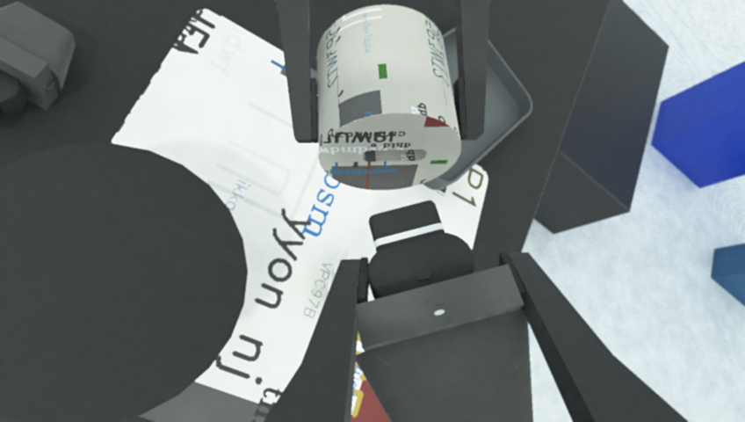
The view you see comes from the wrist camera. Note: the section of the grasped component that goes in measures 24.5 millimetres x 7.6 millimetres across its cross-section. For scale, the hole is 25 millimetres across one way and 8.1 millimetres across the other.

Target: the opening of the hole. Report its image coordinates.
(394, 155)
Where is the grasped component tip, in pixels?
(401, 211)
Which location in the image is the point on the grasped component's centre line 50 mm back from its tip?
(444, 352)
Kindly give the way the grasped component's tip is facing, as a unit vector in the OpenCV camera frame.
[-0.24, -0.88, 0.42]
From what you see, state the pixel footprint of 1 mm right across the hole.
2.6
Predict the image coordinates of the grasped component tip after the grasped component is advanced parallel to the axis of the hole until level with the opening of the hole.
(394, 147)
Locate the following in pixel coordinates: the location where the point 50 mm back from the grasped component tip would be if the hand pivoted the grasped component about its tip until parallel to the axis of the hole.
(415, 356)
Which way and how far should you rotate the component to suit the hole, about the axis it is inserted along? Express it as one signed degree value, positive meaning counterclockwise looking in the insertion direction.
-8°
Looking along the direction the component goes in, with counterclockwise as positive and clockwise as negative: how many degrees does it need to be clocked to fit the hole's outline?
-8°
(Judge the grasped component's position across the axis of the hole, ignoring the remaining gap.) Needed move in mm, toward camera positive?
-5.7 mm
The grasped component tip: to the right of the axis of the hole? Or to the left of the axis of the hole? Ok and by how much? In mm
Right, 0.4 mm
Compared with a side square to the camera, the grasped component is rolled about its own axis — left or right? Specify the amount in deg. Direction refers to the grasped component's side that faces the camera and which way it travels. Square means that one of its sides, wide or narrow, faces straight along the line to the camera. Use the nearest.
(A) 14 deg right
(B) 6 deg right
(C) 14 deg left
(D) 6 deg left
B
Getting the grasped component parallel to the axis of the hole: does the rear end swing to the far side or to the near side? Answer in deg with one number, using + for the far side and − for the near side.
-1
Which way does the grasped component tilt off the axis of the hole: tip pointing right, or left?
Left
